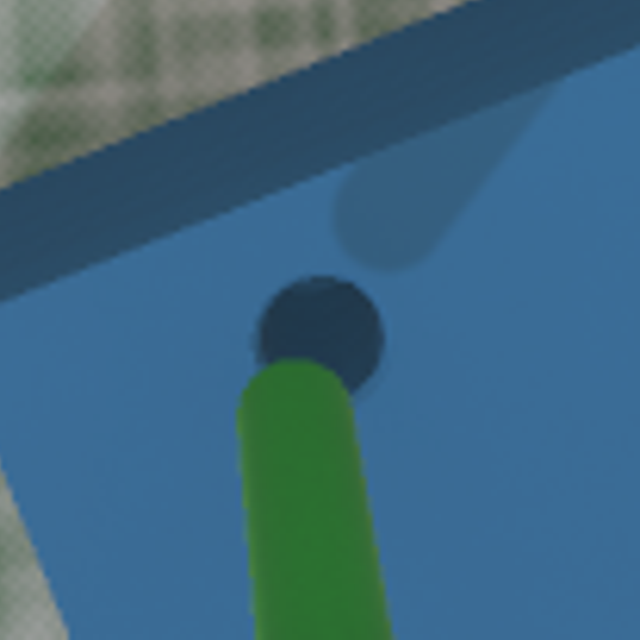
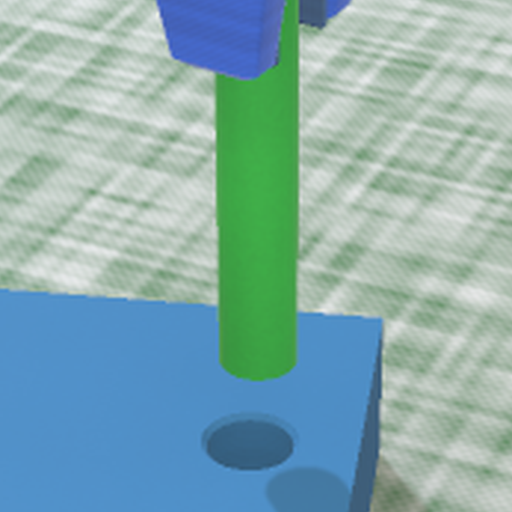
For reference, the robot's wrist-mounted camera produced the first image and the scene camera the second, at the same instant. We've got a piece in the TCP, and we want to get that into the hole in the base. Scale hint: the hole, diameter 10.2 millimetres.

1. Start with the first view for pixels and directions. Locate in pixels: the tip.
[294, 418]
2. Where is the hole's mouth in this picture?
[323, 342]
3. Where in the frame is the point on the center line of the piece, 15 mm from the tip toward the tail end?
[310, 539]
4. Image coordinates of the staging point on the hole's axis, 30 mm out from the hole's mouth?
[358, 578]
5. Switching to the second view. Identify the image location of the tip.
[258, 358]
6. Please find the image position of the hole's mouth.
[250, 440]
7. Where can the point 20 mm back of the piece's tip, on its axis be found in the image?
[257, 209]
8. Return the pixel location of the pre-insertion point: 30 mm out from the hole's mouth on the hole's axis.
[249, 219]
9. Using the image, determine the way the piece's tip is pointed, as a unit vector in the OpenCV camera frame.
[-0.01, 0.84, 0.55]
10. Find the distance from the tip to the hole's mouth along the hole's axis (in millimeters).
9.7
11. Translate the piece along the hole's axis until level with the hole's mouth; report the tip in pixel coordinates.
[258, 426]
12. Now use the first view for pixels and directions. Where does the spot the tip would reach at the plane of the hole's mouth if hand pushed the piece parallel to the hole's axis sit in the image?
[286, 350]
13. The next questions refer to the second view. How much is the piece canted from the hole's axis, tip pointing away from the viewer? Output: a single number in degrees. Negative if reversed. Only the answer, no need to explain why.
0
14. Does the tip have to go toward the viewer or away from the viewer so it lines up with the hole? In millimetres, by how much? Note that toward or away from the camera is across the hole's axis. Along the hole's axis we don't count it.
2.9 mm toward
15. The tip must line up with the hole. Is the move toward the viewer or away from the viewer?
Toward
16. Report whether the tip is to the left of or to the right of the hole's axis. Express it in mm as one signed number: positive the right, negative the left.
1.0
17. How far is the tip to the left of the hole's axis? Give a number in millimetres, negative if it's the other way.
-1.0
